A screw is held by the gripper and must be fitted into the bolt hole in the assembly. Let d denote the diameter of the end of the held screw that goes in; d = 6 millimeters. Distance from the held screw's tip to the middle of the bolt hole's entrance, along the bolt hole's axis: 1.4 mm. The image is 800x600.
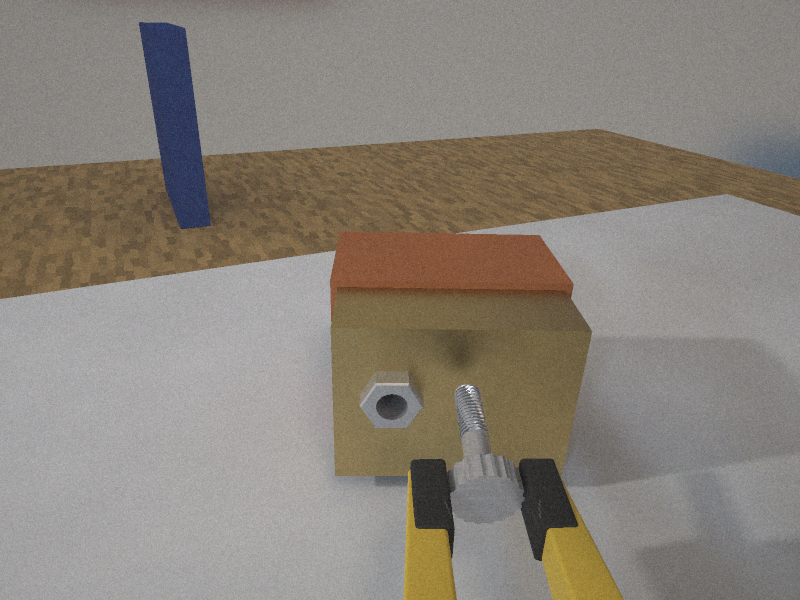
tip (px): (466, 392)
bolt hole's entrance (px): (391, 407)
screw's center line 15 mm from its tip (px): (475, 443)
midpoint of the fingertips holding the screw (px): (480, 474)
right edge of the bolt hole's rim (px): (407, 405)
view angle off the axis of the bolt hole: 37.8 degrees
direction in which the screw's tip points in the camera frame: [-0.03, -0.55, 0.83]
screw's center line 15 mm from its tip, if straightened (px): (476, 436)
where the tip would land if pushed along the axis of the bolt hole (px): (466, 389)
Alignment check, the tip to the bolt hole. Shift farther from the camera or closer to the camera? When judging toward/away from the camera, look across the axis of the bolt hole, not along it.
farther
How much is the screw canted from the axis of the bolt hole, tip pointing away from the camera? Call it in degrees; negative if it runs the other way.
-6.6
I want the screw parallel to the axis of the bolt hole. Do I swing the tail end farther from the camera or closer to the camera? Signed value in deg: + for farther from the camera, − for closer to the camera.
-6.6
